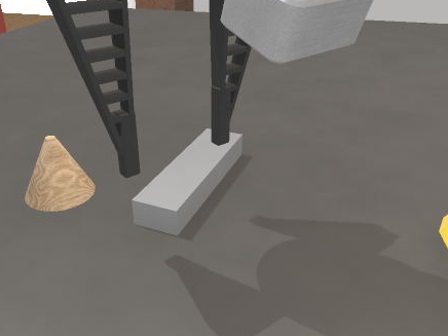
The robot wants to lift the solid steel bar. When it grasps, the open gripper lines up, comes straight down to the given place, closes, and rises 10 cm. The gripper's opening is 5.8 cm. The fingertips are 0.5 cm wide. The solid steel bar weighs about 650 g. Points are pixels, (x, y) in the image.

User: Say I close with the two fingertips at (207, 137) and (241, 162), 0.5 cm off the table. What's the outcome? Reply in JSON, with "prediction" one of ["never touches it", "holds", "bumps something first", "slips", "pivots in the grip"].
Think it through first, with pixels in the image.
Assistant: Way in: clear.
The fingers overlap it by 1.4 cm from their tips.
They meet a corner or a slope.
That's too steep for friction to hold.
Answer: {"prediction": "slips"}
